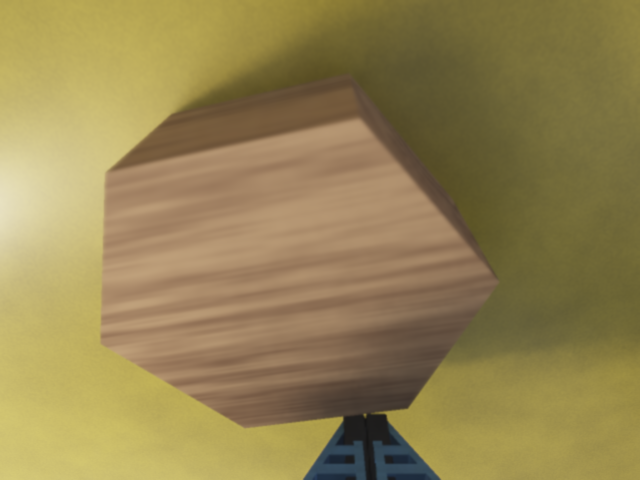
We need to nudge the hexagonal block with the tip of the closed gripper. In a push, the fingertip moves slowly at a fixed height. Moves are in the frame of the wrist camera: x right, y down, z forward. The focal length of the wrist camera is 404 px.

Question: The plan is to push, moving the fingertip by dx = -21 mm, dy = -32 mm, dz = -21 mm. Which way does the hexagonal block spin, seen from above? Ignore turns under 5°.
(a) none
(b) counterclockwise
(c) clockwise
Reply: c

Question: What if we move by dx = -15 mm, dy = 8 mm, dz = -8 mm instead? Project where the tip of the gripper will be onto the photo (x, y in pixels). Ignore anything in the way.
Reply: [311, 473]

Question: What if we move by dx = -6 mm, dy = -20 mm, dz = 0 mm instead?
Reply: [342, 359]

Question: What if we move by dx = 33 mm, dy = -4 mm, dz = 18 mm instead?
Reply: [458, 392]

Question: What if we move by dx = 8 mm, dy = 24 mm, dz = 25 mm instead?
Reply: [380, 465]
